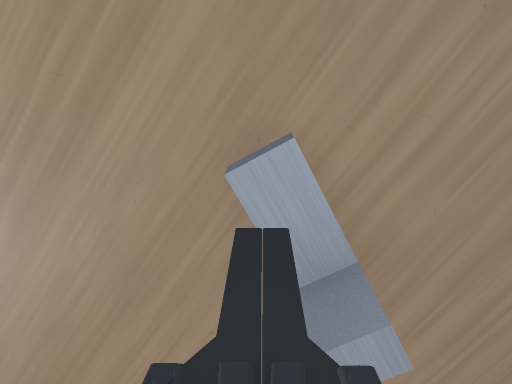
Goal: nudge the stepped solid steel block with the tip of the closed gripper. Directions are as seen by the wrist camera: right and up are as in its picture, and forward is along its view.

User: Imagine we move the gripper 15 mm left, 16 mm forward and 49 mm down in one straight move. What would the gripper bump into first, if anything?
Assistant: Nothing

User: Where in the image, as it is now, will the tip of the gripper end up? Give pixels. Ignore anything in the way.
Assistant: (223, 364)

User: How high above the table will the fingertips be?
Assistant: 46 mm
